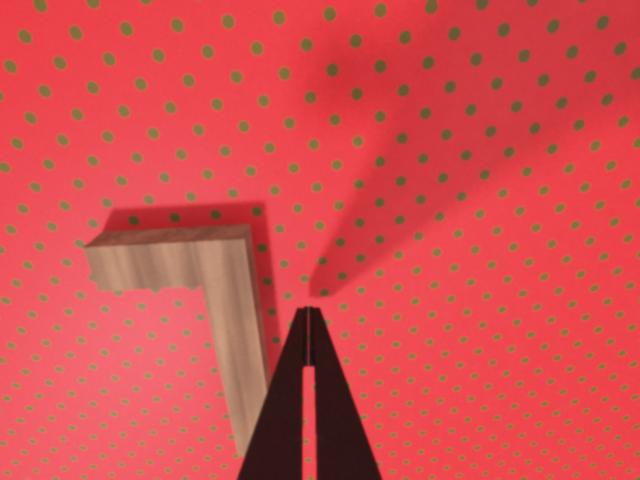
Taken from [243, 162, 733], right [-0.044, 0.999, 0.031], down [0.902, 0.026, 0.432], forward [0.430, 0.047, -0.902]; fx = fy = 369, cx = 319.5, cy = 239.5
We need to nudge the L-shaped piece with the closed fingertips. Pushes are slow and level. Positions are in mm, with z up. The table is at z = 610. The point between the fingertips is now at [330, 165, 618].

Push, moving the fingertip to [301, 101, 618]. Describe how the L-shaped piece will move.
It slides, and turns counterclockwise by about 30° (seen from above).

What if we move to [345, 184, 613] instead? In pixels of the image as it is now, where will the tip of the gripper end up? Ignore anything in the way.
[351, 337]

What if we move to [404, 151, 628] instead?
[270, 463]
